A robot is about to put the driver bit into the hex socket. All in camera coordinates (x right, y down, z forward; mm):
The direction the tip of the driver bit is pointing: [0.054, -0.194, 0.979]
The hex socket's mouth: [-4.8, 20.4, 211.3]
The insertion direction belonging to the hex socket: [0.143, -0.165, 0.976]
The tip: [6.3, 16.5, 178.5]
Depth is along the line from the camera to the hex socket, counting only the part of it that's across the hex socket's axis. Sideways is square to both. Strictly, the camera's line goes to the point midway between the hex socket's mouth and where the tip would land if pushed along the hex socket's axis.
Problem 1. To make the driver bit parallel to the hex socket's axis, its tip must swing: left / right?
right

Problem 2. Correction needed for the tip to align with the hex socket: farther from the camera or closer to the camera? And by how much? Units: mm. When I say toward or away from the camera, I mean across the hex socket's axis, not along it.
15 mm farther

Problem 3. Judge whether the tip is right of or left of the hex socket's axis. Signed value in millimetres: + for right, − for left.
+9
